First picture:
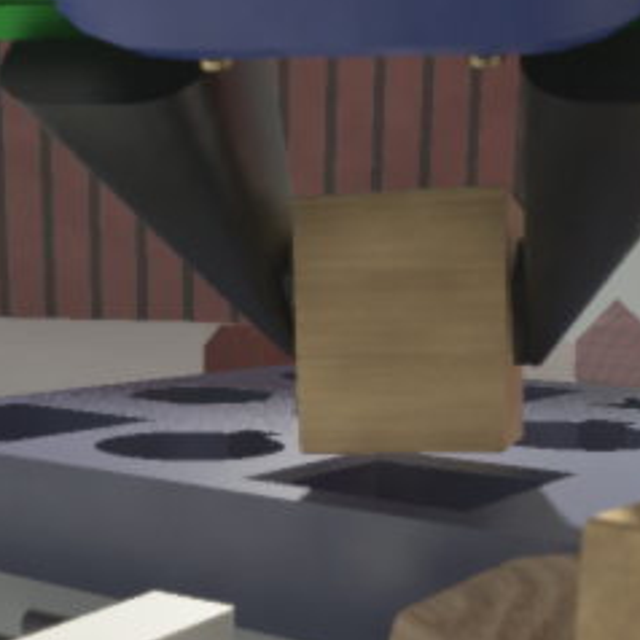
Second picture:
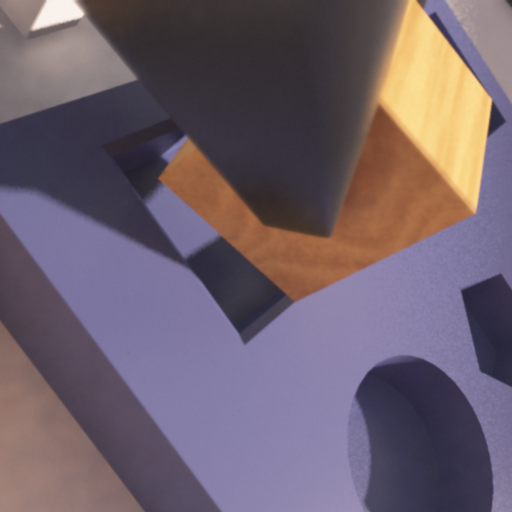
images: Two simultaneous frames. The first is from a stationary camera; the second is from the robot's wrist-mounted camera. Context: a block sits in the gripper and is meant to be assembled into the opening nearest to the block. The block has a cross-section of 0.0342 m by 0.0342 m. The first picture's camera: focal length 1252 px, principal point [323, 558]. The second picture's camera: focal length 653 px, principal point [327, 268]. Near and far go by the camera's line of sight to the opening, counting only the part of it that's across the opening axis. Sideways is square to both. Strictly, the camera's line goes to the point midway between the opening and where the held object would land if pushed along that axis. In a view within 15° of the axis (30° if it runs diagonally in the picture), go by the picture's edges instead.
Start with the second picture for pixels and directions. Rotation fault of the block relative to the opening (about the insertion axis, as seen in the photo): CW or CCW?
CCW

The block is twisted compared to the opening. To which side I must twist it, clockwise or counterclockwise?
Clockwise

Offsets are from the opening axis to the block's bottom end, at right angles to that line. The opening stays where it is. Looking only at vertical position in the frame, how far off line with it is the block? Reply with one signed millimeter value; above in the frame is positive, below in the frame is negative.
+0.8 mm

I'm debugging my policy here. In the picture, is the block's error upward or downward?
Upward

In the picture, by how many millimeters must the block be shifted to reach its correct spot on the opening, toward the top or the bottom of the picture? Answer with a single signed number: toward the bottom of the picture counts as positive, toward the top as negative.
+0.8 mm

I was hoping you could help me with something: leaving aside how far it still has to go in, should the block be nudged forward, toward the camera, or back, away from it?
back

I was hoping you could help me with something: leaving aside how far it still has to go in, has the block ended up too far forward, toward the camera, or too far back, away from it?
forward

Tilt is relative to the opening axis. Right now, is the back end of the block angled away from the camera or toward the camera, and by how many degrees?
Away from the camera, 4.9 degrees

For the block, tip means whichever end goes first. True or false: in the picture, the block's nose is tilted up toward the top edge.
True

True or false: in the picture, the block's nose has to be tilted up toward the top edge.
False
